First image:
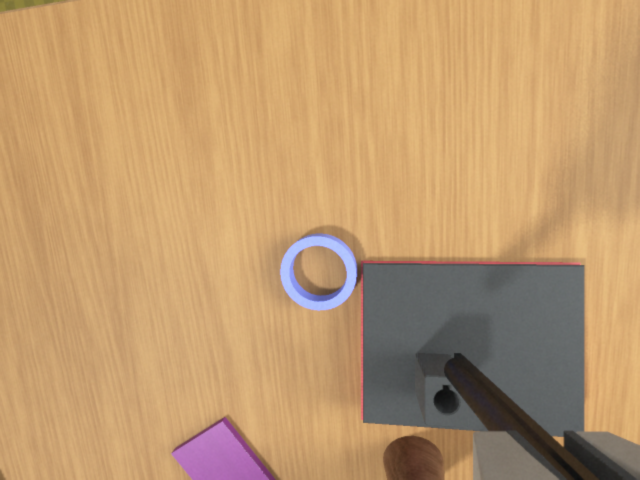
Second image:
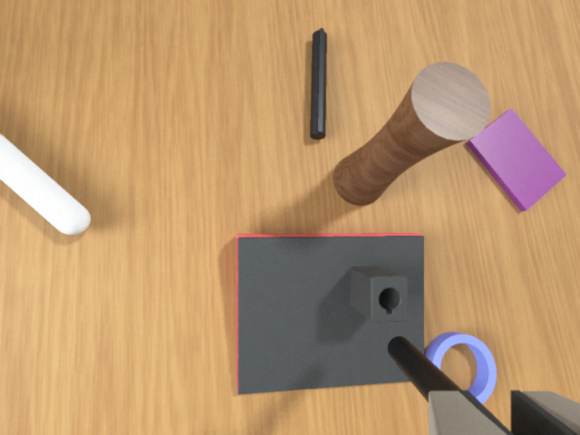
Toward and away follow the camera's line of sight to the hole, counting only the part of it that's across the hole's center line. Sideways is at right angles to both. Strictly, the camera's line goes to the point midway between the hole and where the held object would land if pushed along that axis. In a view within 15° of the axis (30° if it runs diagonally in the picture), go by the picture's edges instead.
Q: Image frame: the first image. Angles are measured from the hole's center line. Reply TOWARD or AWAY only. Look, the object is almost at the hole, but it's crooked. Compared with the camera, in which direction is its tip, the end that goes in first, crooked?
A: TOWARD
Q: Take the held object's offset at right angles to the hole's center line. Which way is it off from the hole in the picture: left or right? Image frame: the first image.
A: Right
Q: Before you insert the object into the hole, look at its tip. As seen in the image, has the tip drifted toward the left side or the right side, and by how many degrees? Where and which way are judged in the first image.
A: The left side, 4 degrees
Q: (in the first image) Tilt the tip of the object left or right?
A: Right
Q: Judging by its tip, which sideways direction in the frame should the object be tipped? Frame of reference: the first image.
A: Right
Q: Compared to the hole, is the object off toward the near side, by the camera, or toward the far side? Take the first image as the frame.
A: Toward the near side, 12.3 mm.
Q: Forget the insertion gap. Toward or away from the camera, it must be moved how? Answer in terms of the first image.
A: Away from the camera
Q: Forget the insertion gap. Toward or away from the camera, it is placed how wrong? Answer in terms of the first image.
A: Too much toward the camera
